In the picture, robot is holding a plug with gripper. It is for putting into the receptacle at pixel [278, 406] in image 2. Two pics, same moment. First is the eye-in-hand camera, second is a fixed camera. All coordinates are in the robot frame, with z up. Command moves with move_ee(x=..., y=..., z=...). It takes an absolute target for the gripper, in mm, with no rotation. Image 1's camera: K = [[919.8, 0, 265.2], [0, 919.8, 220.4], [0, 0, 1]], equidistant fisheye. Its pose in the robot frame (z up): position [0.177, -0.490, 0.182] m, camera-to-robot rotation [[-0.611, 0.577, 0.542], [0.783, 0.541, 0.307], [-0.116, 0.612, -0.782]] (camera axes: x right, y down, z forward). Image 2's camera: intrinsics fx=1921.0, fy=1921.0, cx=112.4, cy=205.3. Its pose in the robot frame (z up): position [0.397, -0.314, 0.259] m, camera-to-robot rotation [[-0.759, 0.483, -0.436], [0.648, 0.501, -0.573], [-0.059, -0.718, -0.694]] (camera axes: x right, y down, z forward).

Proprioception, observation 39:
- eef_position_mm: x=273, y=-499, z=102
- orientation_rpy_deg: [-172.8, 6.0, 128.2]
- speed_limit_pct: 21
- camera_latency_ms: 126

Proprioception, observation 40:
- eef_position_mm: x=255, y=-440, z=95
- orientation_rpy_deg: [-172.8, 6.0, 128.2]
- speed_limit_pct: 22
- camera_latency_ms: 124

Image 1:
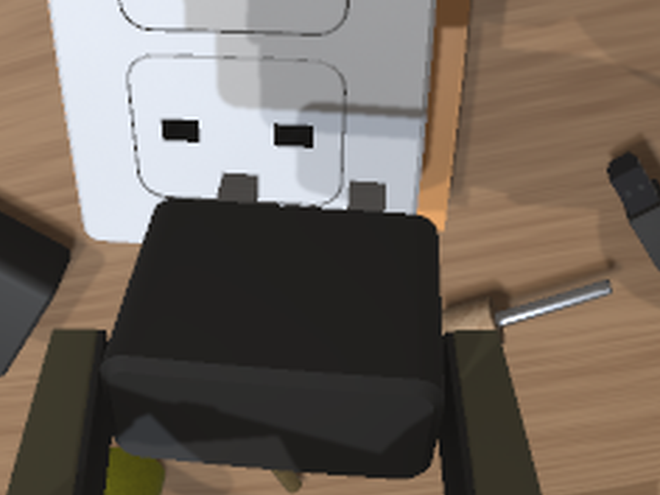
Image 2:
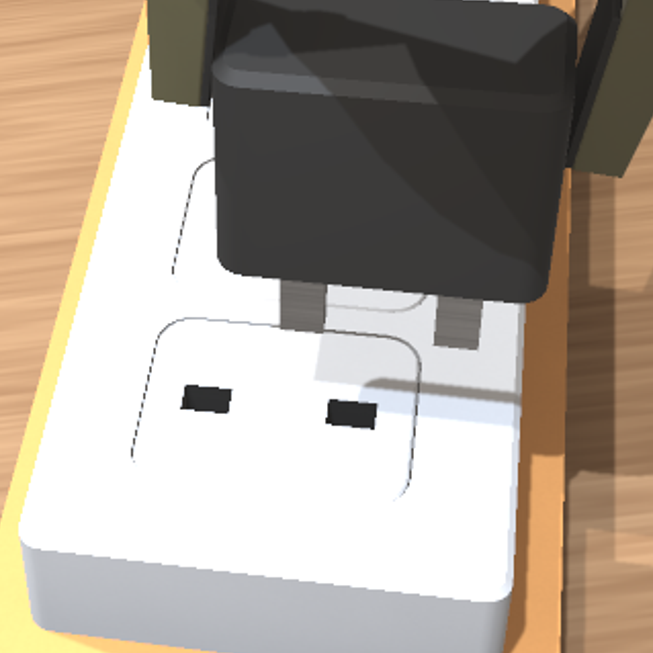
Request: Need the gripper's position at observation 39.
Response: x=273, y=-499, z=102

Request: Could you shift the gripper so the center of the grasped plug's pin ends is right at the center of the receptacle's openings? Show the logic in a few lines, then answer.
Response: Now at x=255, y=-440, z=95
Move by x=10, y=-10, z=-18
x: 255 + 10 = 265
y: -440 - 10 = -450
z: 95 - 18 = 77
Final answer: move_ee(x=265, y=-450, z=77)

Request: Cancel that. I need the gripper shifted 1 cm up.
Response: move_ee(x=255, y=-440, z=105)
